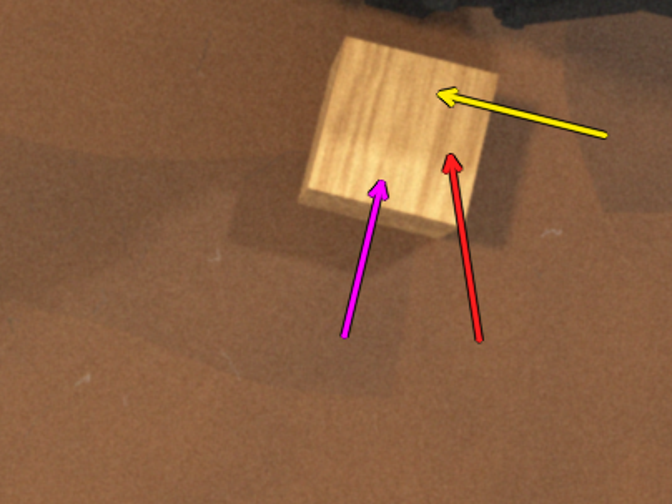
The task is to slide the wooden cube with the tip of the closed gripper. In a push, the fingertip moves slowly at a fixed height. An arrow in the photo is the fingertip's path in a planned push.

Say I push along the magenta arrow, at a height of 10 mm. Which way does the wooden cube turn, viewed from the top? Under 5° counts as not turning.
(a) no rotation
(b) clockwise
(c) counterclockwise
a
